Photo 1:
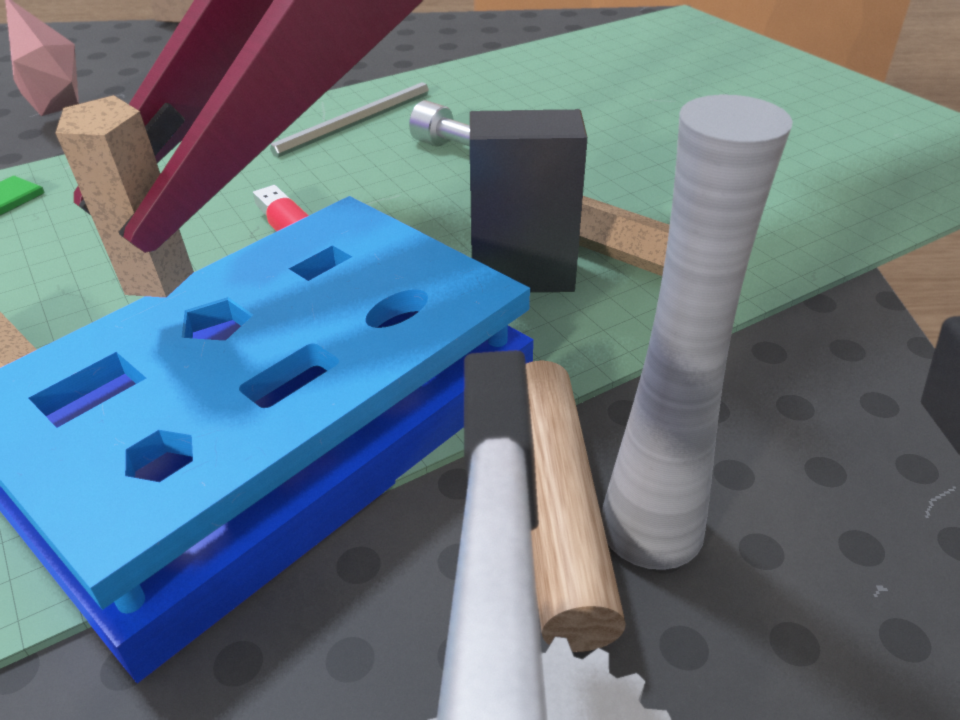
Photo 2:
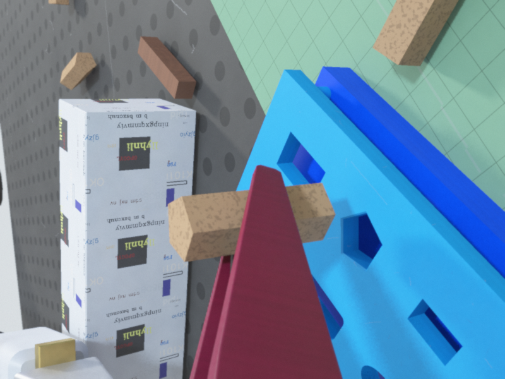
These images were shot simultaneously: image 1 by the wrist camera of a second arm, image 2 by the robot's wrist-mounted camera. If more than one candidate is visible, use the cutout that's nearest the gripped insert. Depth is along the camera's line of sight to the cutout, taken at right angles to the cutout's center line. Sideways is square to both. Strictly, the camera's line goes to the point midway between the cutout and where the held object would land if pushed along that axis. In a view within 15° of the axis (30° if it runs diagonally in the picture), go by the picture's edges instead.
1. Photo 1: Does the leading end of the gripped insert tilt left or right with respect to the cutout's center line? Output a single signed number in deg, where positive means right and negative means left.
2
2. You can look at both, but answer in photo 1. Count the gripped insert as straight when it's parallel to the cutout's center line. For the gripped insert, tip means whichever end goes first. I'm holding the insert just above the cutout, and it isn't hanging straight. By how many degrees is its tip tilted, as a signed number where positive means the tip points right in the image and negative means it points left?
2°
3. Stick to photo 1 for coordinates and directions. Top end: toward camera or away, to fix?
away
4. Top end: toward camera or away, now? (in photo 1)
toward
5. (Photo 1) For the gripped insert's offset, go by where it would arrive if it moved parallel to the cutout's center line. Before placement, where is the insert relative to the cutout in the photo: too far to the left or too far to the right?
It's too far to the left.
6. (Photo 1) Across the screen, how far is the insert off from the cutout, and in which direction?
9.3 mm to the left
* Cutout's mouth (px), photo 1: [214, 319]
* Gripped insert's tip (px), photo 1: [157, 277]
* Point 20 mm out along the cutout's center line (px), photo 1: [194, 247]
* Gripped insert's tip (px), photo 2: [317, 210]
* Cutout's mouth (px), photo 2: [358, 240]
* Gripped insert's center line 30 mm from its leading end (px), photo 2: [214, 223]
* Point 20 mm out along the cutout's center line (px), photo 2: [302, 251]
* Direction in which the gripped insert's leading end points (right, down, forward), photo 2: [0.87, -0.08, 0.49]
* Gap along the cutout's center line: 13.0 mm
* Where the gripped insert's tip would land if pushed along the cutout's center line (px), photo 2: [352, 205]
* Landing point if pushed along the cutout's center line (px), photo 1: [172, 323]
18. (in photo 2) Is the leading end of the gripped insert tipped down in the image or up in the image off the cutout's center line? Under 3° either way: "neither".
neither
